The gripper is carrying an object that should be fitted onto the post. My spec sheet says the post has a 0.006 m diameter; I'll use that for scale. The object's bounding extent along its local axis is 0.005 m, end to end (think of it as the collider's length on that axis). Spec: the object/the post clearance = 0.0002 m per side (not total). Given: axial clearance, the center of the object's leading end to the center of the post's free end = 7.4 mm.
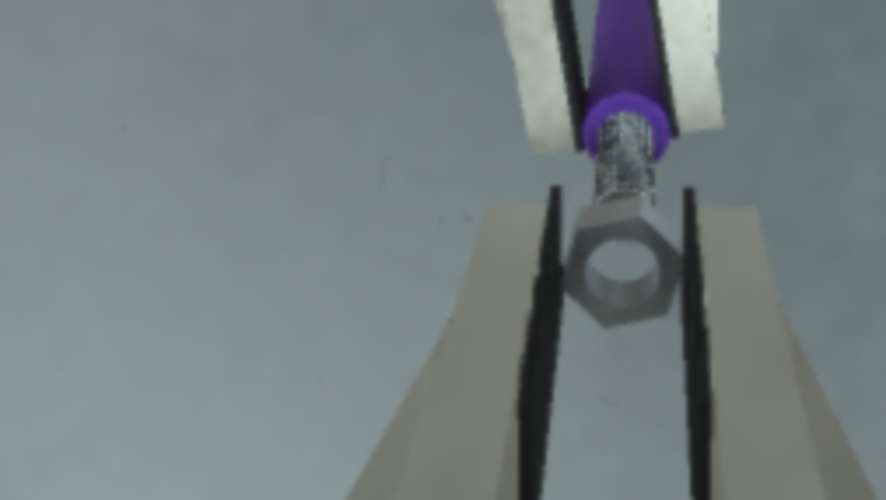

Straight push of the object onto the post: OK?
Yes. It's lined up and straight, so guide it straight on.
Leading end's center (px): [623, 248]
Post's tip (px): [623, 217]
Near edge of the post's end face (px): [624, 188]
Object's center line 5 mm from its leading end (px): [622, 272]
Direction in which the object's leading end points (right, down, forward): [-0.03, -0.31, 0.95]
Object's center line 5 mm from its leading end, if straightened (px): [622, 272]
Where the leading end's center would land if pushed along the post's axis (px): [624, 215]
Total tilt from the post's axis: 0 deg
